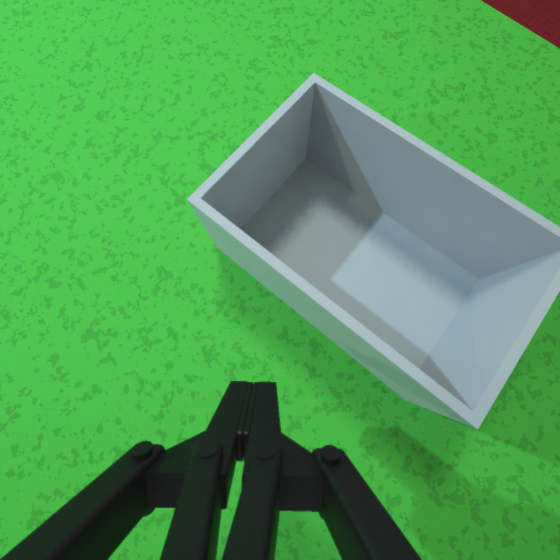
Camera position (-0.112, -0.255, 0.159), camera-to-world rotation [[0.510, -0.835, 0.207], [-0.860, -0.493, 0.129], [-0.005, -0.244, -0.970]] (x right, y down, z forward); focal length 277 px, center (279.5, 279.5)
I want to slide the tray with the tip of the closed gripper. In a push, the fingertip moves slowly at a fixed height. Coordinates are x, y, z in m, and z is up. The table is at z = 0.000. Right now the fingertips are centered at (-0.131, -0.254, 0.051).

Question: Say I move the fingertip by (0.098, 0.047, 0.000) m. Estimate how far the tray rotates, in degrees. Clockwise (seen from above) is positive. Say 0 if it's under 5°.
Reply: 34
